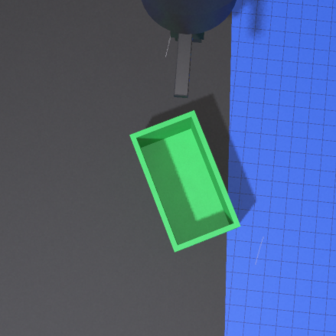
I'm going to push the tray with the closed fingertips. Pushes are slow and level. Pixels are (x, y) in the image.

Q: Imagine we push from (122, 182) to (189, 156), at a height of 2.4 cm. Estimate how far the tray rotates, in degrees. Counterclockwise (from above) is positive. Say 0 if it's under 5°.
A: -41
